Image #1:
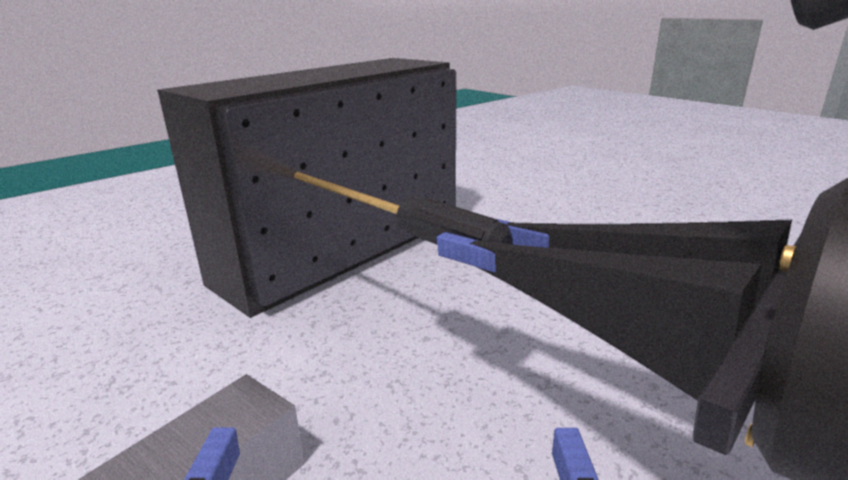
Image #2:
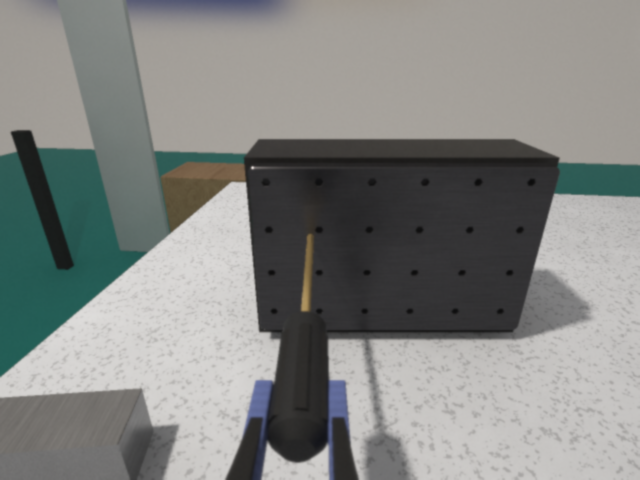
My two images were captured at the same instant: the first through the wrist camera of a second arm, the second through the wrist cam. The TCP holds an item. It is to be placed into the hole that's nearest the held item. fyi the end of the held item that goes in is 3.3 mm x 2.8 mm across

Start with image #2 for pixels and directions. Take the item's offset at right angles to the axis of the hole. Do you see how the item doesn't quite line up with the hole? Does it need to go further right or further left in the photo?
It needs to go further right.

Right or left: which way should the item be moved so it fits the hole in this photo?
right

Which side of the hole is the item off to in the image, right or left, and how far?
Left, 4.1 mm

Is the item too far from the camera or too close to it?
Too far from the camera, by 3.5 mm.

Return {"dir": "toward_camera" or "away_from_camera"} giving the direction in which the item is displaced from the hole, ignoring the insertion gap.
{"dir": "away_from_camera"}

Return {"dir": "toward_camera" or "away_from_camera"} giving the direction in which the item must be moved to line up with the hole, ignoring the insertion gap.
{"dir": "toward_camera"}
